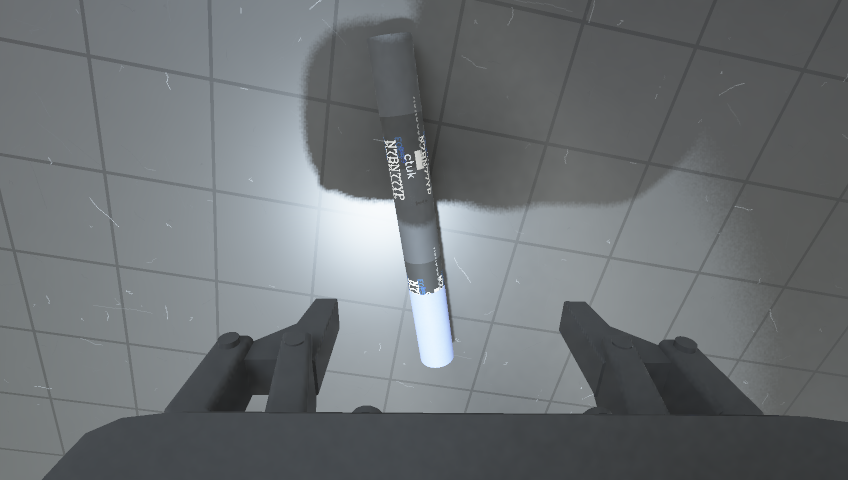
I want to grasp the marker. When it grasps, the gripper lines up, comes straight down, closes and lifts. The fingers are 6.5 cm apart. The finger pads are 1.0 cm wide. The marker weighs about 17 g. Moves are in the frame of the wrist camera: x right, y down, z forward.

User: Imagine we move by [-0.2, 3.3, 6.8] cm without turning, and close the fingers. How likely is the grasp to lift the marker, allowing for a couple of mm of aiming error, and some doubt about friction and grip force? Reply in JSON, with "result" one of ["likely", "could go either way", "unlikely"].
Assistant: {"result": "unlikely"}

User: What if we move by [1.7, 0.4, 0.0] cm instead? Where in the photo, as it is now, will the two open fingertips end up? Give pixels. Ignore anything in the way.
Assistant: [396, 327] and [618, 329]

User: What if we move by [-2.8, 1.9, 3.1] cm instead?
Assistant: [281, 350] and [457, 351]

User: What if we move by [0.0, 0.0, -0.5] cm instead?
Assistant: [334, 317] and [568, 320]

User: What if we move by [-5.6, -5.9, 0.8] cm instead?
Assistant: [163, 120] and [373, 124]

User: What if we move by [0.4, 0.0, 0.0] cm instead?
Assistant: [351, 314] and [574, 316]

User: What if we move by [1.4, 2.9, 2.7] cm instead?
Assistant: [392, 380] and [572, 381]

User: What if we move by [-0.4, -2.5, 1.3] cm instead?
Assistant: [336, 230] and [535, 233]
